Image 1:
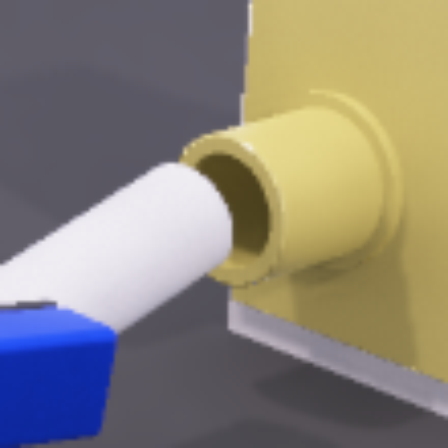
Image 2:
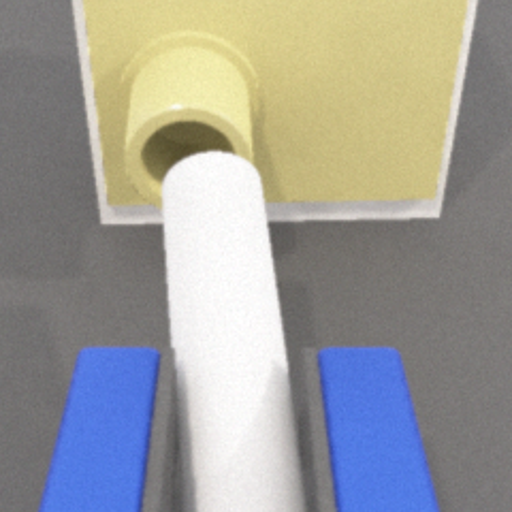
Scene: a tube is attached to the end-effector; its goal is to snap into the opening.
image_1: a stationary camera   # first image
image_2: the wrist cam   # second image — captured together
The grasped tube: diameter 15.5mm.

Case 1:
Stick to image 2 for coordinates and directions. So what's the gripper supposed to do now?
Swing the tube's back end 4.2° left and 12.0° to the near side, pivoting on its tip. Move the tube 0.38 cm left and 0.31 cm to the far side. Then slide it straight in.
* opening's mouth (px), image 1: (226, 211)
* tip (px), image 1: (187, 216)
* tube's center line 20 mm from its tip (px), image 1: (89, 280)
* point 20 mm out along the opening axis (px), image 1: (124, 242)
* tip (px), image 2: (211, 189)
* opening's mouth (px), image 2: (188, 163)
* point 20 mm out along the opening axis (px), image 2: (187, 235)
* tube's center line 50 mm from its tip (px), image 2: (241, 476)
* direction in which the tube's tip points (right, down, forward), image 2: [-0.09, -0.82, 0.56]
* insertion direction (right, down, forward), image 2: [-0.03, -0.69, 0.72]
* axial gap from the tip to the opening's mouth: 1.21 cm
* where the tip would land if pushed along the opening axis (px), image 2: (211, 147)
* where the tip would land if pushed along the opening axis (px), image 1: (248, 198)
